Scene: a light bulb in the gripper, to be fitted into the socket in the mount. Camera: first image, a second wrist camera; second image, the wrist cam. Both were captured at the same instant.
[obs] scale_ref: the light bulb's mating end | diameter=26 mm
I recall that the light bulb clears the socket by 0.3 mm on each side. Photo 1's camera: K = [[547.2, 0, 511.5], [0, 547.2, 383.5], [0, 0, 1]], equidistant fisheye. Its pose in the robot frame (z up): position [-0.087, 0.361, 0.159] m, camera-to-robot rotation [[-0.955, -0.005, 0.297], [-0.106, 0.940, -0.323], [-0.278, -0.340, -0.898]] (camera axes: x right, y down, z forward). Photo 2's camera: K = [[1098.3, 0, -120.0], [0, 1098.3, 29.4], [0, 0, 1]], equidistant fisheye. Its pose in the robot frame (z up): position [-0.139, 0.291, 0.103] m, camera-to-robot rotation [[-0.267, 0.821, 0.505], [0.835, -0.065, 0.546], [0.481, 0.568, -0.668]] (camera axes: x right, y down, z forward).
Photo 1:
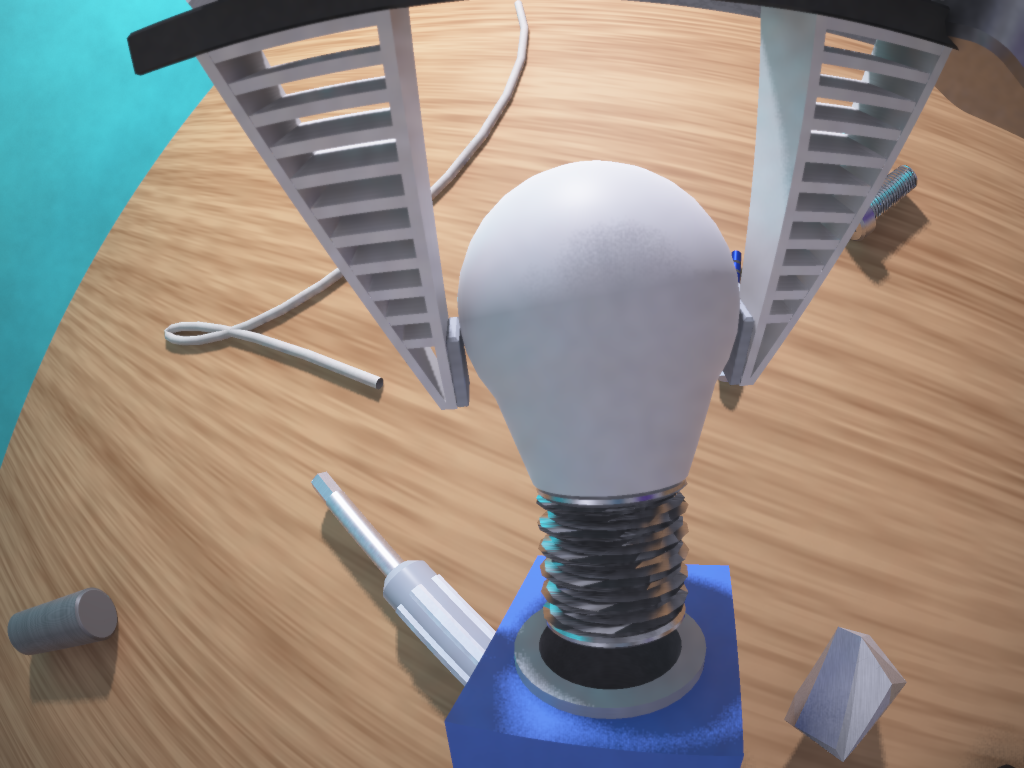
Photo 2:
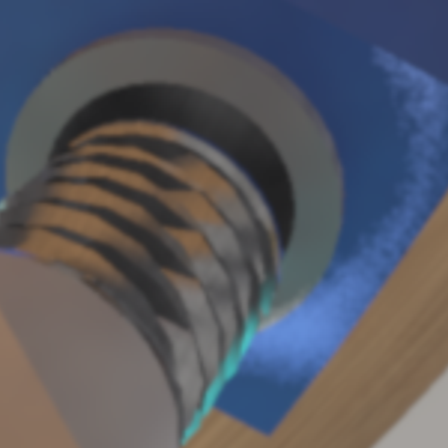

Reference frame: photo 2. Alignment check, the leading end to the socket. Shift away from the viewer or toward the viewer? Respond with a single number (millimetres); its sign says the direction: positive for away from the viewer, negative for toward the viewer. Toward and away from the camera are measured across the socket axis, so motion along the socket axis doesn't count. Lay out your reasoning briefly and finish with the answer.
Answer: Photo 2: leading end at (161, 235), socket at (167, 202)
Photo 1: leading end at (615, 616), socket at (610, 642)
Let g be the gap along the axis, d the offset away from photo 2's camera, and s the offset to the right in photo 2
s ≈ 1.0 mm
In photo 2 it looks 3.1 mm out along the axis: 0.54 g + 0.84 d - 0.01 s = 3.1
In photo 1 it looks 4.8 mm out along the axis: 0.79 g + 0.05 d - 0.62 s = 4.8
Solving: g = 6.9 mm, d = -0.7 mm
Answer: 0.7

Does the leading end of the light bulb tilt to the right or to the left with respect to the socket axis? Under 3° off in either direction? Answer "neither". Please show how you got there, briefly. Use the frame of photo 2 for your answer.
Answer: Leading end at (161, 235)
20 mm back along its center line: (63, 351)
If it were straight, that would be at (97, 358)
The difference has a component of 32.8 px to the left
At about 12.03 px/mm, that's 32.8 / 12.03 = 2.7 mm
Its tail end leans asin(2.7 / 20) = 8° that way, so its leading end points to the right
Answer: right

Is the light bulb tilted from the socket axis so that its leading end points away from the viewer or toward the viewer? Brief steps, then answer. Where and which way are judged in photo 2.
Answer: Leading end at (161, 235)
20 mm back along its center line: (63, 351)
If it were straight, that would be at (97, 358)
The difference has a component of 11.5 px away from the viewer
At about 9.07 px/mm, that's 11.5 / 9.07 = 1.3 mm
Its tail end leans asin(1.3 / 20) = 4° that way, so its leading end points toward the viewer
Answer: toward

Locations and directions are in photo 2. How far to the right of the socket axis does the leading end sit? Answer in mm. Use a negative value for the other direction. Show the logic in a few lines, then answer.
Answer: Leading end at (161, 235), socket at (167, 202)
Gap along the axis ≈ 7.0 mm
Pushed straight in, it lands at (178, 200)
Its miss has a component of 9.6 px to the right
Scale that way ≈ 9.71 px/mm
Offset = 9.6 / 9.71 = 1.0 mm
Answer: 1.0
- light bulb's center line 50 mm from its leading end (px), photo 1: (601, 331)
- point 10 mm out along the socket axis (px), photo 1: (612, 598)
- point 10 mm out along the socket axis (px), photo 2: (140, 253)
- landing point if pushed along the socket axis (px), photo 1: (614, 645)

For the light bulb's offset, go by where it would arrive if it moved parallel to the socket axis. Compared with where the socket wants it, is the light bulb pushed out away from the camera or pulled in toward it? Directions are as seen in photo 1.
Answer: Pulled in
